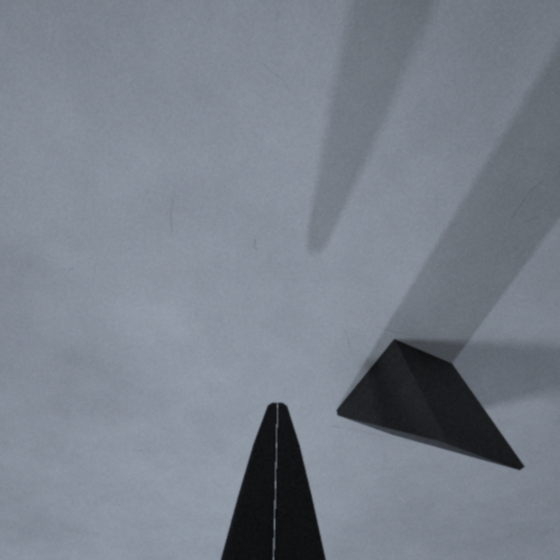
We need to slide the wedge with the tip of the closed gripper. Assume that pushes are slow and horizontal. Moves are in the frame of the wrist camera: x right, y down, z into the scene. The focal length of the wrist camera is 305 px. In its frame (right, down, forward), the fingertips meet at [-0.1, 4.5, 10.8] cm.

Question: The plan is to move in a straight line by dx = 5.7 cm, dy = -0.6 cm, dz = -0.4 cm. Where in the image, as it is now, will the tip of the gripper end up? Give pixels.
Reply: [444, 393]

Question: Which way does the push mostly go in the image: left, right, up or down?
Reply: right

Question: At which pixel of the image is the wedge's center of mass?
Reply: [413, 406]

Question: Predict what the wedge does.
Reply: It slides, and turns clockwise by about 35° (seen from above).
